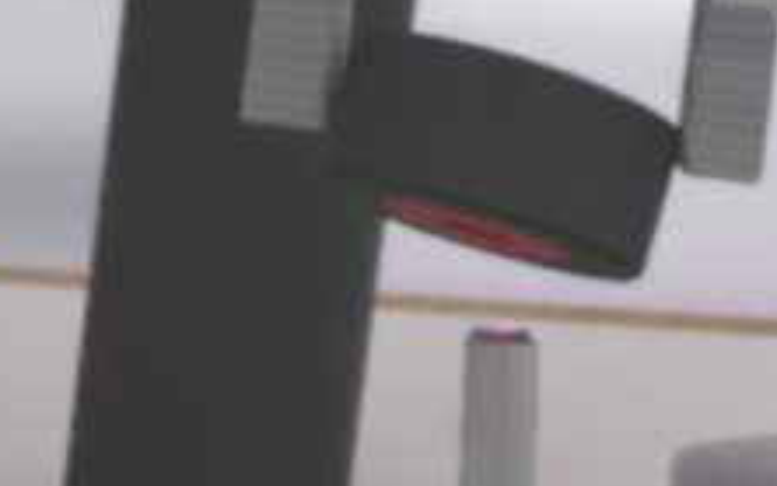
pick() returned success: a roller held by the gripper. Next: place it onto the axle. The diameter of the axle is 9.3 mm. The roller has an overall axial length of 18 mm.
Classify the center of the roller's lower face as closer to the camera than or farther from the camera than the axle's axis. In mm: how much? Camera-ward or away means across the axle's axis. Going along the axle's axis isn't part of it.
Can't tell exactly from this view: probably between 4.0 mm closer and 7.0 mm farther. A closer look or another angle would help.

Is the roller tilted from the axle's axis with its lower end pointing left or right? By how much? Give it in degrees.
Left, 15.5°

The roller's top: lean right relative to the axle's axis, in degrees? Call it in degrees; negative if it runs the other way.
15.5

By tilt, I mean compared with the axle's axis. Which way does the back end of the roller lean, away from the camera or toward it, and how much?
Away from the camera, 14.6 degrees.

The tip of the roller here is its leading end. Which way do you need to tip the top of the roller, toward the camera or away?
toward
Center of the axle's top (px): [503, 325]
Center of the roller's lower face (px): [475, 231]
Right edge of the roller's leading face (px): [641, 281]
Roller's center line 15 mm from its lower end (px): [512, 114]
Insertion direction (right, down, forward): [-0.04, 1.00, 0.03]
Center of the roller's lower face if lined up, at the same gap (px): [506, 233]
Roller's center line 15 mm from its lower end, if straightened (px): [479, 107]
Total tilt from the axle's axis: 21.1°
